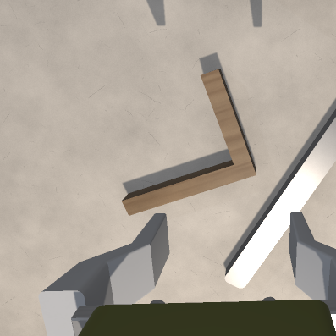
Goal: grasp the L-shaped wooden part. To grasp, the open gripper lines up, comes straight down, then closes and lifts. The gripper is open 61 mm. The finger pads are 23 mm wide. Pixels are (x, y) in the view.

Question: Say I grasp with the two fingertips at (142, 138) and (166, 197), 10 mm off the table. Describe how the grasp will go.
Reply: A finger hits the L-shaped wooden part on the way in.
